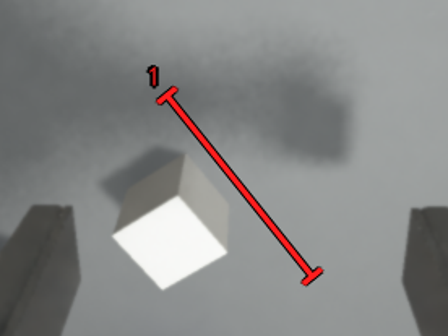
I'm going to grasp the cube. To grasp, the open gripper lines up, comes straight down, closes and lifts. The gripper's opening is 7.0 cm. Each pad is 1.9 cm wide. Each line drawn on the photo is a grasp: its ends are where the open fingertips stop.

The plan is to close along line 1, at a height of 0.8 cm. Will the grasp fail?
Yes
